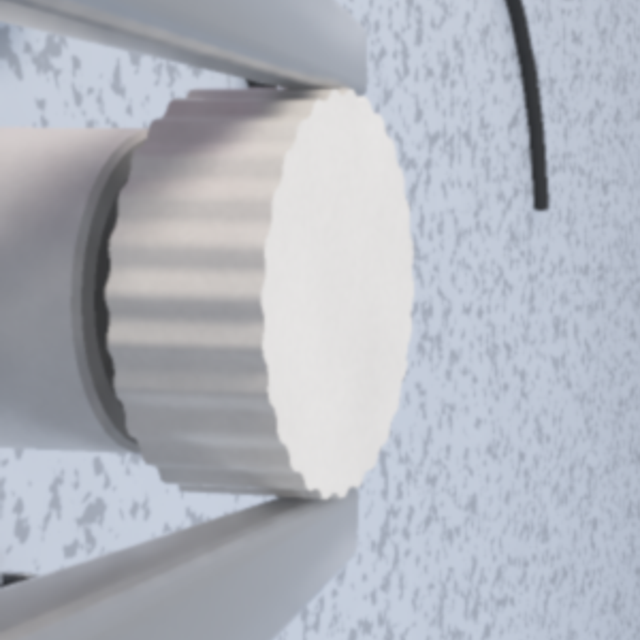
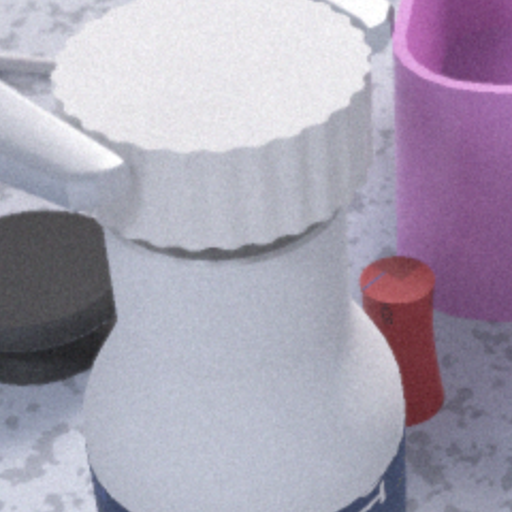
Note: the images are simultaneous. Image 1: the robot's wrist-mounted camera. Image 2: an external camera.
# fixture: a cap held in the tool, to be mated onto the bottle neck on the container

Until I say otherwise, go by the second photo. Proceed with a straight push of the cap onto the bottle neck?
Yes. It's lined up and straight, so guide it straight on.
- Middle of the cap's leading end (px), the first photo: (208, 289)
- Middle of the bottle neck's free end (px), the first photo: (162, 291)
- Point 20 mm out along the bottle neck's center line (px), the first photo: (359, 296)
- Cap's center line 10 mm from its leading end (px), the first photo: (306, 292)
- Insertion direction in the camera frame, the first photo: [-0.99, -0.02, 0.17]
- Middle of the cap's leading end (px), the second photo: (221, 157)
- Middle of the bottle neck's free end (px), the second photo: (223, 188)
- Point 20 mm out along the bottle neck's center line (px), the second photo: (210, 54)
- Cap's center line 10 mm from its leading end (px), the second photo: (215, 90)
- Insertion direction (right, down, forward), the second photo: [0.00, 0.79, 0.61]
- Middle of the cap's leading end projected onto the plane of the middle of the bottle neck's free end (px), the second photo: (224, 187)
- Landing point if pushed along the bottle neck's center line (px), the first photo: (162, 288)
